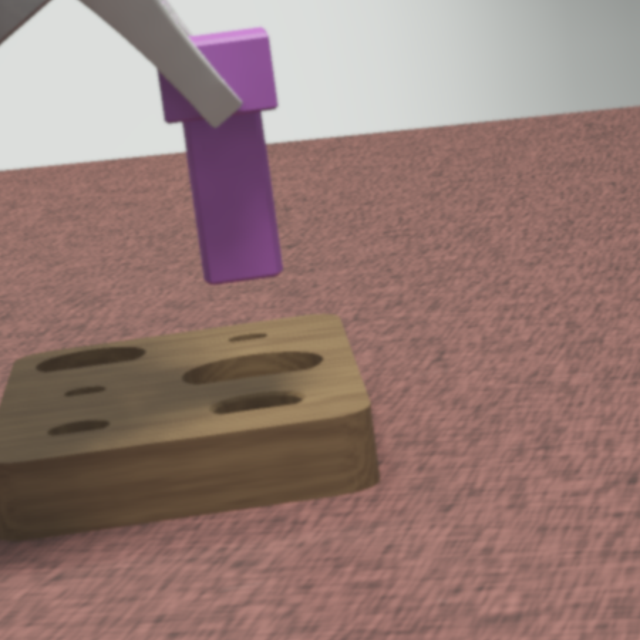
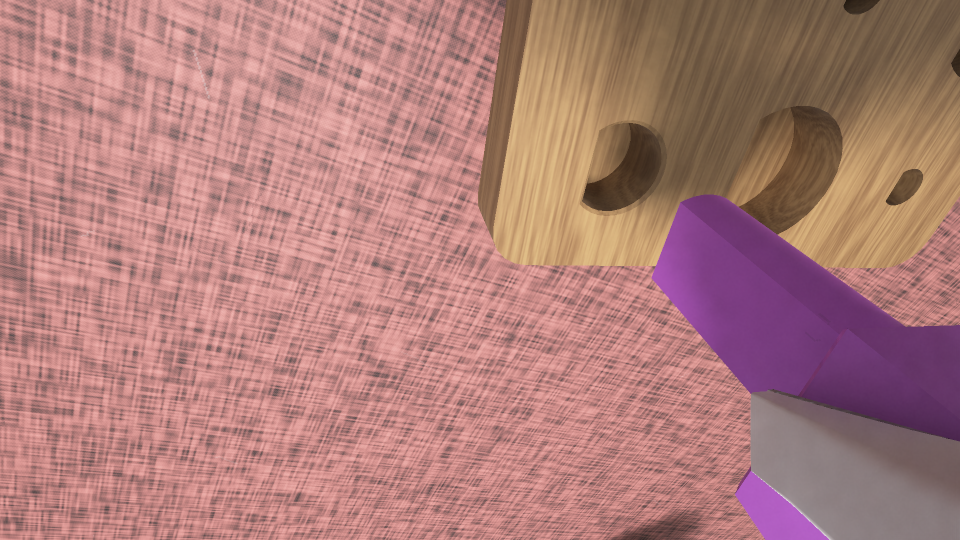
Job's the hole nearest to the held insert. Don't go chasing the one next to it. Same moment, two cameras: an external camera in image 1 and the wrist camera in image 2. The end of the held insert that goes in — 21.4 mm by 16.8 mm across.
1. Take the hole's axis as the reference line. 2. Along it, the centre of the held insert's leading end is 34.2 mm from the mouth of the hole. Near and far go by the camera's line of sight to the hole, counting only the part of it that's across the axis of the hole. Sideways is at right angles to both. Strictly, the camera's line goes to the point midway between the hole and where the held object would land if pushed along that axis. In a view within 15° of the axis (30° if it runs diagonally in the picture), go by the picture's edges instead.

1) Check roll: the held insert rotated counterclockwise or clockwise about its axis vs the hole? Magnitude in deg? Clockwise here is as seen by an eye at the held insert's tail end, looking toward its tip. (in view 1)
0.0°
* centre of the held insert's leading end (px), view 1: (244, 278)
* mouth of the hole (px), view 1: (257, 402)
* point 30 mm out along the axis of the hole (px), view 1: (242, 294)
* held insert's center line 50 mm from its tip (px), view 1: (218, 93)
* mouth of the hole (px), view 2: (619, 170)
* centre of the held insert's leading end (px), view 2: (688, 240)
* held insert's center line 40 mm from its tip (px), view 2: (842, 381)
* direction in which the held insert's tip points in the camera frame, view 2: [-0.20, -0.55, 0.81]
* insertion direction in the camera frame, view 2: [-0.20, -0.55, 0.81]
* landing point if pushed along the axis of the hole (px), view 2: (618, 174)
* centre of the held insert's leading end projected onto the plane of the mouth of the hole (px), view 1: (261, 402)
